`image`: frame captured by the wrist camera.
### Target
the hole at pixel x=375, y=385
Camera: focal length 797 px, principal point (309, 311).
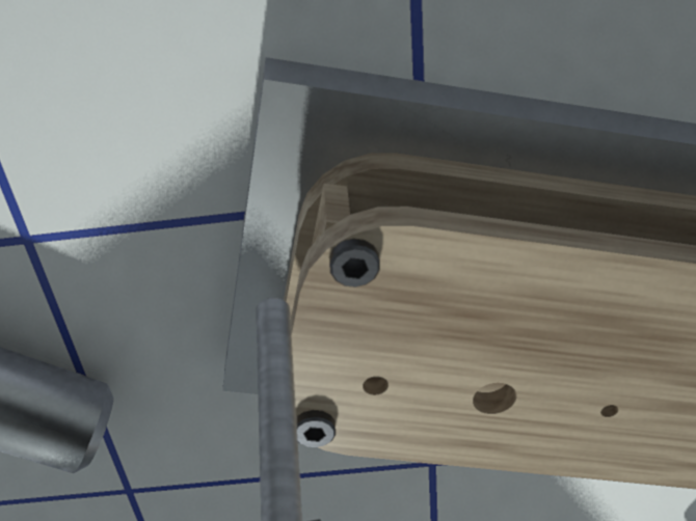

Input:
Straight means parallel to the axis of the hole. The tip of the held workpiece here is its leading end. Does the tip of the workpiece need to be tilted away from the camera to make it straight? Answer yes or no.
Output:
yes
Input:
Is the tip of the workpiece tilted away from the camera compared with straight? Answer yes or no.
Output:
no
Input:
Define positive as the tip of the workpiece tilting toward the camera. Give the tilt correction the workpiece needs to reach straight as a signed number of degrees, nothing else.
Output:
-12.1
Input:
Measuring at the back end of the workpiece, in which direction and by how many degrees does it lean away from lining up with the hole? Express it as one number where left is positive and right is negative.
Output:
-1.8°
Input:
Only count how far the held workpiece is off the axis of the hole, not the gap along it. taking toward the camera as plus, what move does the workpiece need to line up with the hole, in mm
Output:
-28 mm
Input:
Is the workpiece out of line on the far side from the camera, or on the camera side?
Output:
On the camera side, 28 mm.
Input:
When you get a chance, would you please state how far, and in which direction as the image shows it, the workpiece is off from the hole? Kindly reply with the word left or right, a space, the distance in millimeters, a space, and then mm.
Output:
left 11 mm
